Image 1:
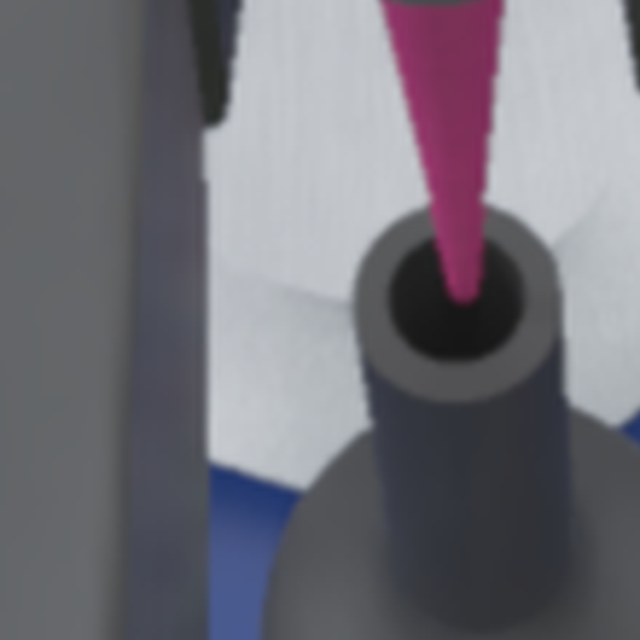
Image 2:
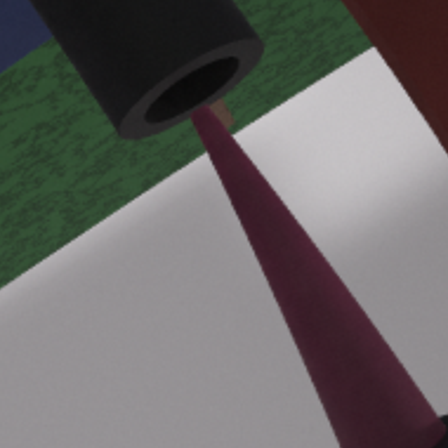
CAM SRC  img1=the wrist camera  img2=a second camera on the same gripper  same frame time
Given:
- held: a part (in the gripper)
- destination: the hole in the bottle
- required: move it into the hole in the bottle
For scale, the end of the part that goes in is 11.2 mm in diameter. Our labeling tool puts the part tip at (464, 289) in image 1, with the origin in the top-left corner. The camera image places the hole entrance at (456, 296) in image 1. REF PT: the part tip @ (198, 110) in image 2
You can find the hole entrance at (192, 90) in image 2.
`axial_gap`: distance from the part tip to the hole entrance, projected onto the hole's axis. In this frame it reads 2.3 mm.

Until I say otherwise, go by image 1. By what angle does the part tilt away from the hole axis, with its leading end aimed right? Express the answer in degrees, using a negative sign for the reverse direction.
-1

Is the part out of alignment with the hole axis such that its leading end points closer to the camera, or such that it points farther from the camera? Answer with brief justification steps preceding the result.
If it were straight, the part would be seen about 30° from end-on
It's seen about 37° from end-on
Its back end leans 37 - 30 = 7° farther from the camera, so its leading end points closer to the camera
=> Closer

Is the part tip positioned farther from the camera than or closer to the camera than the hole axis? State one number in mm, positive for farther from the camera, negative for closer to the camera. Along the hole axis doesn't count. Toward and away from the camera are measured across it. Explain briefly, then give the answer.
Image 1: leading end at (464, 289), hole at (456, 296)
Image 2: leading end at (198, 110), hole at (192, 90)
Let g be the gap along the axis, d the offset away from image 1's camera, and s the offset to the right in image 1
s ≈ 0.7 mm
In image 1 it looks 0.5 mm out along the axis: 0.5 g + 0.87 d = 0.5
In image 2 it looks 2.0 mm out along the axis: 0.96 g + 0.28 d - 0.02 s = 2.0
Solving: g = 2.3 mm, d = -0.8 mm
=> -0.8
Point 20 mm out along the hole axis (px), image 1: (442, 159)
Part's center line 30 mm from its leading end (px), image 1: (445, 31)
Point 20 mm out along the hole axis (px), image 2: (297, 251)
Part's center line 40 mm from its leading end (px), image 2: (394, 443)
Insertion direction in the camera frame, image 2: [-0.51, -0.86, 0.07]
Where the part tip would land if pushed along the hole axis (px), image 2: (186, 92)
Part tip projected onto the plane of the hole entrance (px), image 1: (465, 304)
